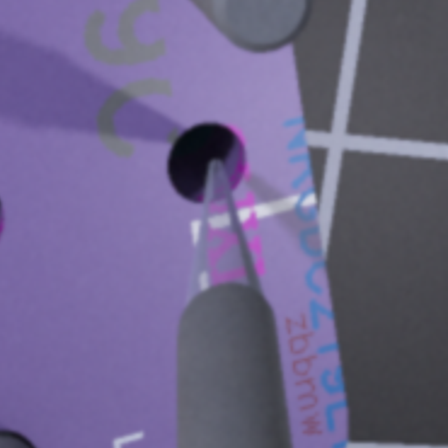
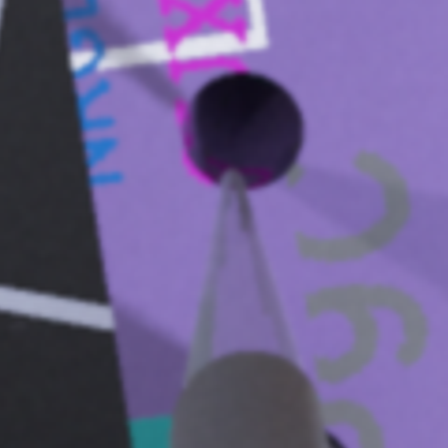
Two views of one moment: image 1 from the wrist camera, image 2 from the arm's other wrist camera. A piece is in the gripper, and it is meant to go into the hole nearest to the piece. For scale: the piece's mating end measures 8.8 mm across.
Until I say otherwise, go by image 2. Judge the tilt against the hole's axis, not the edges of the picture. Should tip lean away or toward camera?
toward
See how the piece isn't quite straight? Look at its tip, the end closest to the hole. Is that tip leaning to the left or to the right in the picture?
Left
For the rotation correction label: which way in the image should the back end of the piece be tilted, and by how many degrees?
Left, 7°
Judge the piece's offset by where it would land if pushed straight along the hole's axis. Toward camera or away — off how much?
1 mm away from the camera.
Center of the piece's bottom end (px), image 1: [216, 166]
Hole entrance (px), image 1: [206, 162]
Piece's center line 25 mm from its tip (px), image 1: [221, 246]
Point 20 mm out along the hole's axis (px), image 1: [234, 207]
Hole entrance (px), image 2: [243, 131]
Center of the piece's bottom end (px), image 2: [232, 180]
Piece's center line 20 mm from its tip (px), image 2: [237, 272]
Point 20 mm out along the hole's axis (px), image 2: [211, 234]
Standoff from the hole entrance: 7 mm
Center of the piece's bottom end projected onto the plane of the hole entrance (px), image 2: [242, 146]
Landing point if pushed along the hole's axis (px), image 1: [207, 152]
